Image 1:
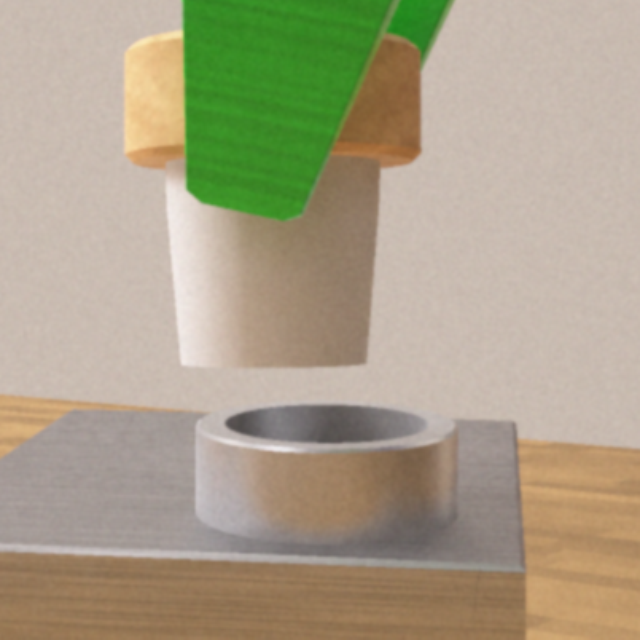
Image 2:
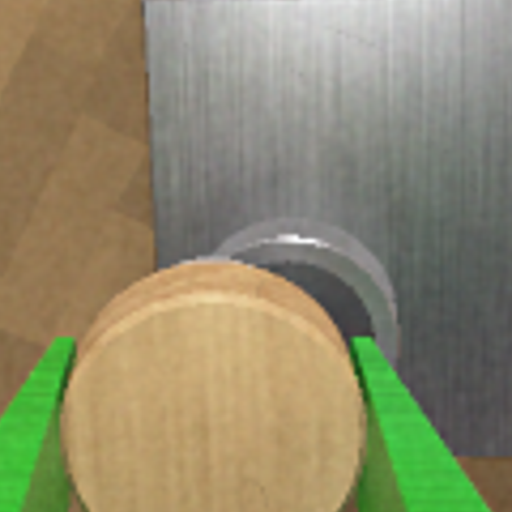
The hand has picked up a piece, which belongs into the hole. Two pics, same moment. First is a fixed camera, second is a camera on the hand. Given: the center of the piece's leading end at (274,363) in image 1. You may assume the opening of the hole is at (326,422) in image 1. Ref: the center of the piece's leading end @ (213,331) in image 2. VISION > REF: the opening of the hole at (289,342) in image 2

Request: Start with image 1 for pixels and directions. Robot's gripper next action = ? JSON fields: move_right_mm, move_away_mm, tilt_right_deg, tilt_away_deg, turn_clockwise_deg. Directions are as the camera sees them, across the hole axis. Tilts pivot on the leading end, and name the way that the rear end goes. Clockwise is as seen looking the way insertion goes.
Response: {"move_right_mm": 6.6, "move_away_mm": 10.1, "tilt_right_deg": 0, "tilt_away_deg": -6, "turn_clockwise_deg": 0}
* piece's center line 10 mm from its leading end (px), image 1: (273,282)
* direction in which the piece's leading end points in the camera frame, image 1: [0.01, 1.00, -0.05]
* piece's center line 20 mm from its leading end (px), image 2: (213,381)
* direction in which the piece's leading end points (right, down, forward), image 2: [0.00, -0.24, 0.97]
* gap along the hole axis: 0.9 cm
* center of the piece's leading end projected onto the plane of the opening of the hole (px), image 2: (219,309)
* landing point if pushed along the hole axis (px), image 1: (274,437)
